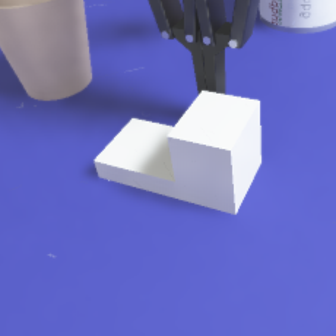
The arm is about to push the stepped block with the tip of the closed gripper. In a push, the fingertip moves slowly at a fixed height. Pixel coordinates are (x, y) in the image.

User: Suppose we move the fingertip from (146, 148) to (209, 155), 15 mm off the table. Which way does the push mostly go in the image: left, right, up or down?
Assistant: right

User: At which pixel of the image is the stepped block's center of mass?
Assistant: (196, 152)

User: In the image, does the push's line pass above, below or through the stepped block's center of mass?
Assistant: Through it

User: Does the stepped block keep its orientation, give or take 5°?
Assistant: Yes.
